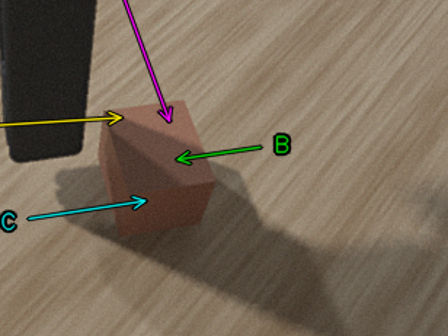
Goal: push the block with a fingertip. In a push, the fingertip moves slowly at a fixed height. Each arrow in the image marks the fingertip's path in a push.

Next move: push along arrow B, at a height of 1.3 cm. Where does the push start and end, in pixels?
From (260, 147) to (177, 159)

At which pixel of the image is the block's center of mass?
(152, 167)

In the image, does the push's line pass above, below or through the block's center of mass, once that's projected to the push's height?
Through it

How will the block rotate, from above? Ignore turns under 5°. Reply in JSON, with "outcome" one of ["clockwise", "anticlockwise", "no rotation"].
{"outcome": "no rotation"}
